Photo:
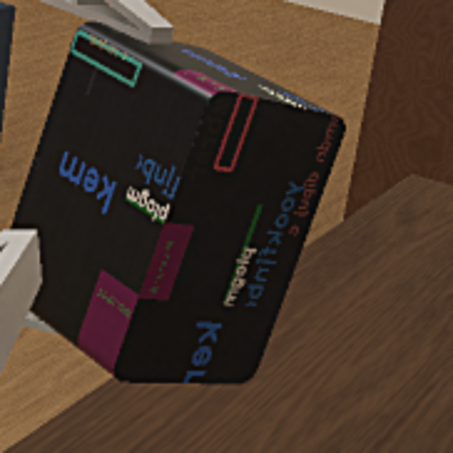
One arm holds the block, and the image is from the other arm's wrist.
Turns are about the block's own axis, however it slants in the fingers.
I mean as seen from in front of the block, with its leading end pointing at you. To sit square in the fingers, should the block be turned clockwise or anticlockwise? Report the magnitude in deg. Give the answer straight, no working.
anticlockwise, 11.8 degrees

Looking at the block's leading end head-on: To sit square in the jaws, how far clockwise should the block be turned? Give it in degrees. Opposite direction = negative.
-11.8

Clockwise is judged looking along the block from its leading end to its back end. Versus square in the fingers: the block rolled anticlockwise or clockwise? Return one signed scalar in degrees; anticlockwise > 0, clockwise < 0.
-11.8
